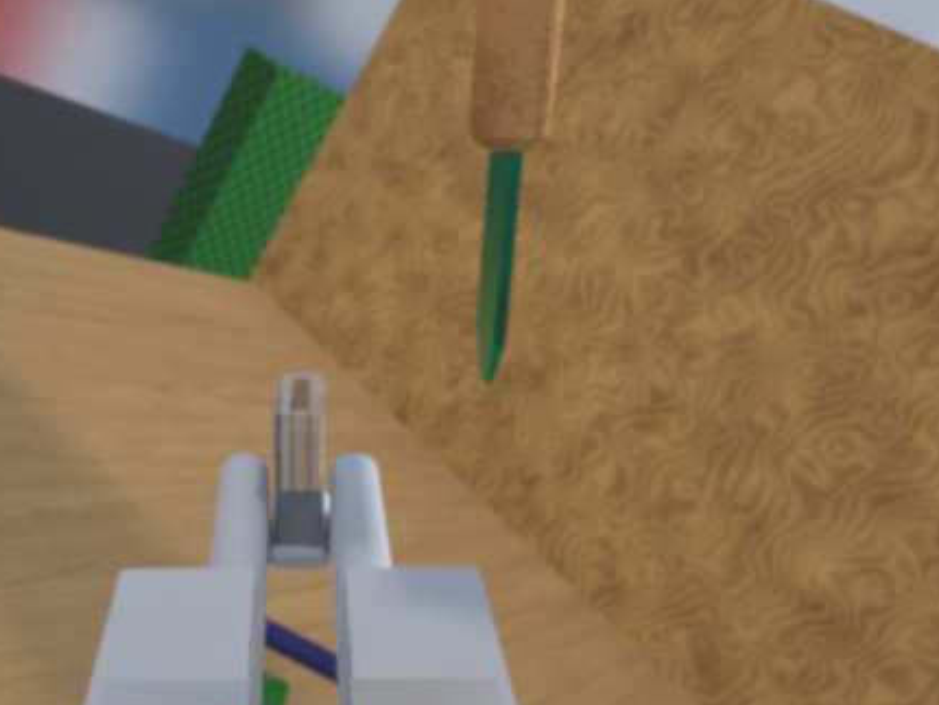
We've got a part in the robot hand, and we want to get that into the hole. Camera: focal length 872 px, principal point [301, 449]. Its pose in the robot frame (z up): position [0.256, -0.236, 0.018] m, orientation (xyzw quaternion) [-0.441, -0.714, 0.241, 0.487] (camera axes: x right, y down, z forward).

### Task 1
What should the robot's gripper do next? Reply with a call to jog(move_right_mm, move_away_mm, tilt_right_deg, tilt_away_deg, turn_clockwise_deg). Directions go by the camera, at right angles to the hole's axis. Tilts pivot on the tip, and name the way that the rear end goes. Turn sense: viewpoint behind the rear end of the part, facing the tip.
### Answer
jog(-30.6, -4.0, 0, 1, 0)
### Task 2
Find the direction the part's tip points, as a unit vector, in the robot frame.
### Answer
[0.03, 0.49, -0.87]
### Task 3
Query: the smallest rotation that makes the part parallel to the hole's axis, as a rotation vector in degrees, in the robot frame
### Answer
[0, -1, 0]
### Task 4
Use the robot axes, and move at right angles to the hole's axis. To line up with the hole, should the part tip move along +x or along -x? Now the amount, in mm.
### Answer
4.8 mm +x
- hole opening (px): [300, 393]
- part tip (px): [485, 379]
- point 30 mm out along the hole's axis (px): [301, 208]
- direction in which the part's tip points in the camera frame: [0.00, 0.93, 0.37]
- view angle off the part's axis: 73°
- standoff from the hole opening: 2.3 mm
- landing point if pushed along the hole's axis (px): [484, 392]
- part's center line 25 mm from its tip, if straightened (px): [498, 225]
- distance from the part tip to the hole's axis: 30.9 mm
